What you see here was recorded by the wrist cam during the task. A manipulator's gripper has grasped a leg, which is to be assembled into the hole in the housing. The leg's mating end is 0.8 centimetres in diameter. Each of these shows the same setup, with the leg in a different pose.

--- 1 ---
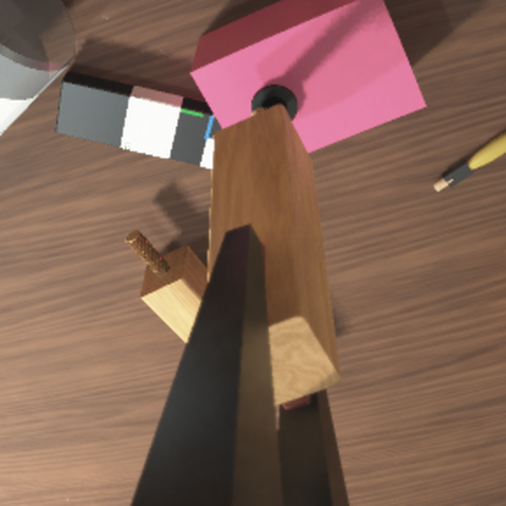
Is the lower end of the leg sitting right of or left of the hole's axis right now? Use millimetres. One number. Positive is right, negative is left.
-4.4

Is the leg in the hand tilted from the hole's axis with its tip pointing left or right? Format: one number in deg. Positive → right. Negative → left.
-2

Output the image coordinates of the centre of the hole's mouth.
(274, 108)

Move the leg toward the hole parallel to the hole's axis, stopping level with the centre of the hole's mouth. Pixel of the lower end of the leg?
(262, 113)

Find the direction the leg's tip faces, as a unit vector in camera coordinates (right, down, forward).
[-0.04, -0.54, 0.84]

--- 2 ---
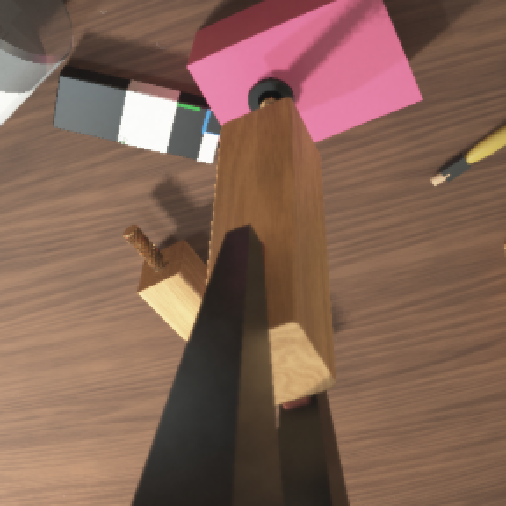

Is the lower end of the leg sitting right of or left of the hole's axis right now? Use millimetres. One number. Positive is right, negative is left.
0.2

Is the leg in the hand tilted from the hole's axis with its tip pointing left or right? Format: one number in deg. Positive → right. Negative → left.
0

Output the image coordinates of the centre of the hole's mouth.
(270, 101)

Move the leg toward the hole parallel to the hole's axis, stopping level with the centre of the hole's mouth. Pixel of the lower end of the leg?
(271, 102)

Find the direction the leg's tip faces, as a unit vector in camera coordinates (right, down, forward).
[0.00, -0.58, 0.82]

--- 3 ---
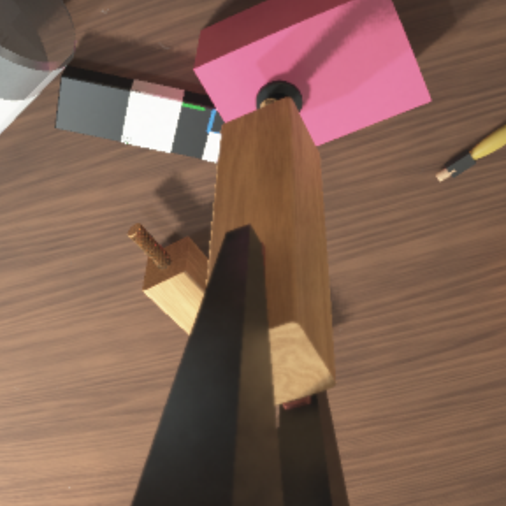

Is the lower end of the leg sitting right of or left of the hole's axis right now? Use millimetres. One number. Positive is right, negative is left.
-2.7

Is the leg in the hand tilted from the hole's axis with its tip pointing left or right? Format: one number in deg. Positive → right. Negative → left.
1

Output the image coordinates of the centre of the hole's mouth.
(279, 104)

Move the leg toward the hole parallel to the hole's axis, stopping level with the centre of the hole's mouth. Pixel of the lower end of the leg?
(271, 106)

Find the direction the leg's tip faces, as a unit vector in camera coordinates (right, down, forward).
[0.00, -0.58, 0.82]

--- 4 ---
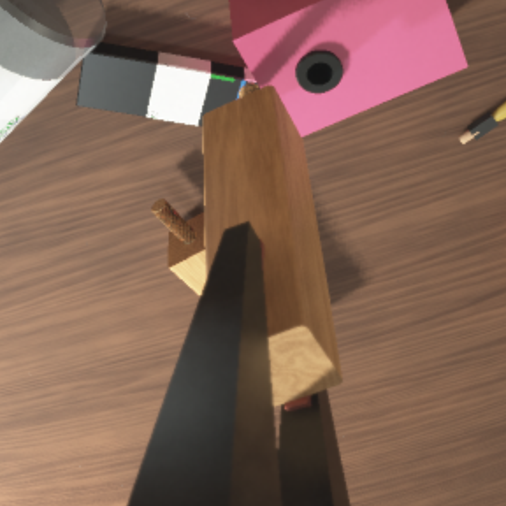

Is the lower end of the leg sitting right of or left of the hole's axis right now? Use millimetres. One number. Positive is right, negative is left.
-24.7

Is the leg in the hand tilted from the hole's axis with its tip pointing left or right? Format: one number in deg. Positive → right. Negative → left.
1

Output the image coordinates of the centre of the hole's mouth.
(319, 74)

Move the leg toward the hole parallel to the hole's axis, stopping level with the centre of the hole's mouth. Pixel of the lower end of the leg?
(250, 92)

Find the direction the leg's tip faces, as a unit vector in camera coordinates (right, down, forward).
[-0.07, -0.62, 0.78]

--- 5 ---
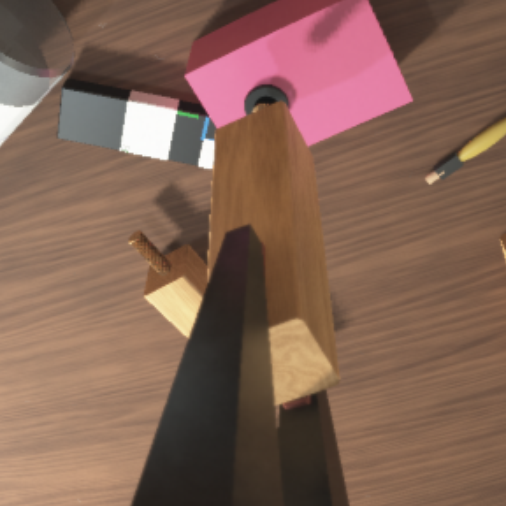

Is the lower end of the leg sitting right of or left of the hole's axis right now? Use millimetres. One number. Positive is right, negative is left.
-1.1

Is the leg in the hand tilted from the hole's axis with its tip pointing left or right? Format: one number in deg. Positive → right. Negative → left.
-1

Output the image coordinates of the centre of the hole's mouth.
(266, 107)

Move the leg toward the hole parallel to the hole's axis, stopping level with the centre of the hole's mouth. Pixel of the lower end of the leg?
(263, 98)

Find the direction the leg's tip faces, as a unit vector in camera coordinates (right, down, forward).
[-0.03, -0.56, 0.83]

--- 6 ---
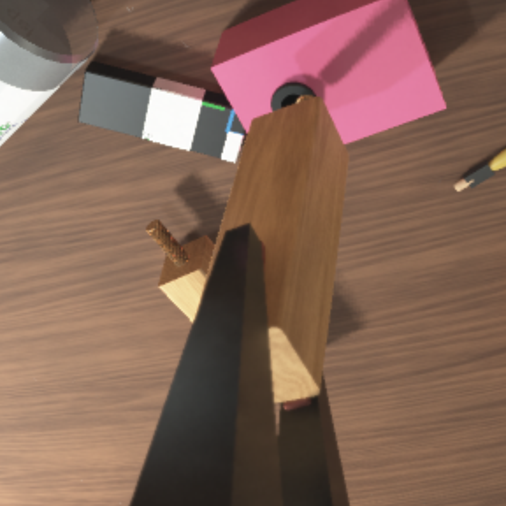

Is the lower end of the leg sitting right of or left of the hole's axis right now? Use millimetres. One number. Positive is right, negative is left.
4.7

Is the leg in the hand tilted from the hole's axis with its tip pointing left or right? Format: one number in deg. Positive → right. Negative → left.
4

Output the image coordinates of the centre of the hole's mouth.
(293, 105)

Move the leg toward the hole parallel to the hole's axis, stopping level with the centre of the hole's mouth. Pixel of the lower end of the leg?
(307, 100)

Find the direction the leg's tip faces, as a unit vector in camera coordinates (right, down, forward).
[0.13, -0.59, 0.80]

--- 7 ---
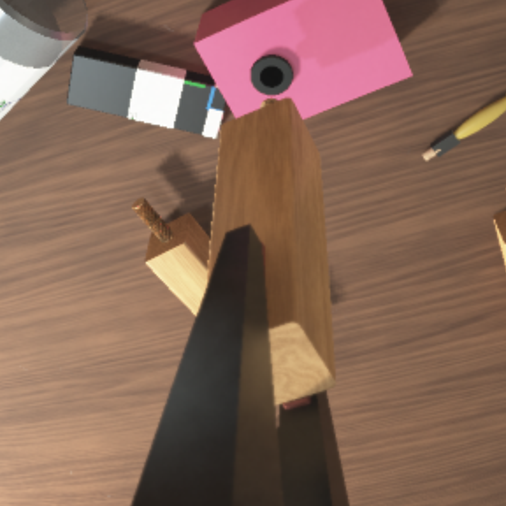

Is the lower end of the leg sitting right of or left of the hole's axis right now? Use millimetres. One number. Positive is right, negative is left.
0.0

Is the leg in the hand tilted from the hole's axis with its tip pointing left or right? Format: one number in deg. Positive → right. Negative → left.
0

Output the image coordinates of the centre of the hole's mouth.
(271, 76)

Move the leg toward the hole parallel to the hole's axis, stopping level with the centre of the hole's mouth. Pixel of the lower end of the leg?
(271, 76)

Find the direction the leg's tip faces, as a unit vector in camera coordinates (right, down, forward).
[0.00, -0.58, 0.82]

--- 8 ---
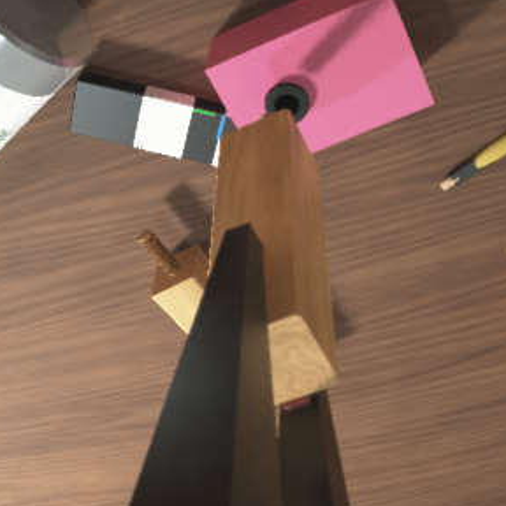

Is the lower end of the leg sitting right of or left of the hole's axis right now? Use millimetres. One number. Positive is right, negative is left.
-6.6

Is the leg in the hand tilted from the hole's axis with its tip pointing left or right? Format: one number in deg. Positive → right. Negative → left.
0

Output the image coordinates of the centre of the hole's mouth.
(287, 105)

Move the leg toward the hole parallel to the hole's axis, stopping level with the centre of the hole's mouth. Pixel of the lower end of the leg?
(268, 112)

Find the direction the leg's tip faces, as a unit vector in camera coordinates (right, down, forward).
[-0.01, -0.53, 0.85]
